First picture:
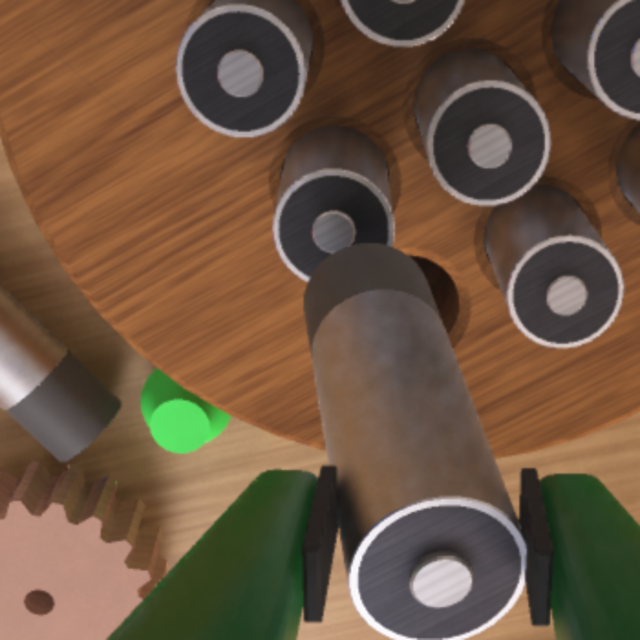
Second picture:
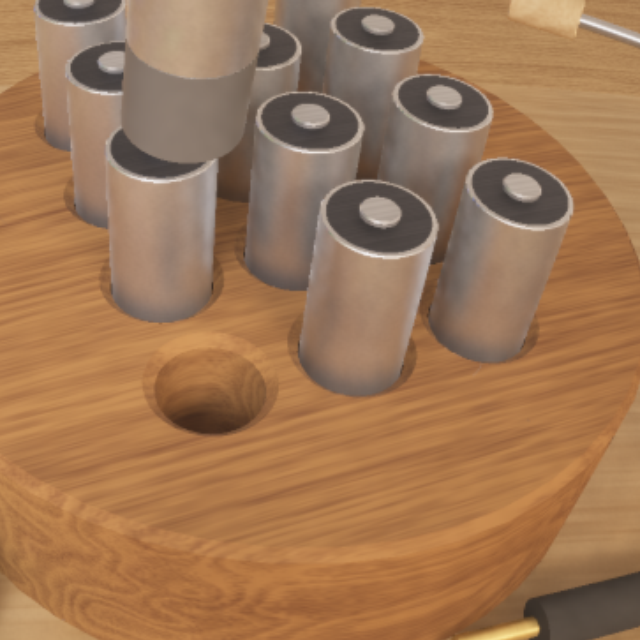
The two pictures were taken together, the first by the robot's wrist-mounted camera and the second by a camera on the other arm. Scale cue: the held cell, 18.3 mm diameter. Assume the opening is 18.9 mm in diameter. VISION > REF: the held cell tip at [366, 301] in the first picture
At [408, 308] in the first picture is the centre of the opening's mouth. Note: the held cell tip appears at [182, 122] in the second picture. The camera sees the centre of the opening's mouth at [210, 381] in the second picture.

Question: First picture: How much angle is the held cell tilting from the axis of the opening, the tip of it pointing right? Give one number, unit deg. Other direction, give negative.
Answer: -4.8

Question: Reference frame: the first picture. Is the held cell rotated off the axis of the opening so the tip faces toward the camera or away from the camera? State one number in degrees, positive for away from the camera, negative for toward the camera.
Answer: -6.4

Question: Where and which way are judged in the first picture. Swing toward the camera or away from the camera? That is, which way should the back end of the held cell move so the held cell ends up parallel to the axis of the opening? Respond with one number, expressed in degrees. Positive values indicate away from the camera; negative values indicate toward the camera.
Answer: -6.4

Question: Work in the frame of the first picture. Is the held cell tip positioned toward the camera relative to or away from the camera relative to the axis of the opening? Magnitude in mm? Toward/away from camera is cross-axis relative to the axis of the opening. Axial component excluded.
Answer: Toward, 16.0 mm

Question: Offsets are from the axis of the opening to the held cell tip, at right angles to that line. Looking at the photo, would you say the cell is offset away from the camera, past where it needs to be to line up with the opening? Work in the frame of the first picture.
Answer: No
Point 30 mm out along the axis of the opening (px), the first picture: [417, 371]
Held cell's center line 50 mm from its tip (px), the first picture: [417, 492]
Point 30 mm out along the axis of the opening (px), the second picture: [217, 248]
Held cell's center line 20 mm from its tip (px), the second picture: [195, 15]
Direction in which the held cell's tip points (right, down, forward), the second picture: [-0.10, 0.44, 0.89]
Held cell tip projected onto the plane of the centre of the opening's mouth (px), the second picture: [179, 310]
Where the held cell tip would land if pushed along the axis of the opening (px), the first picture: [362, 226]
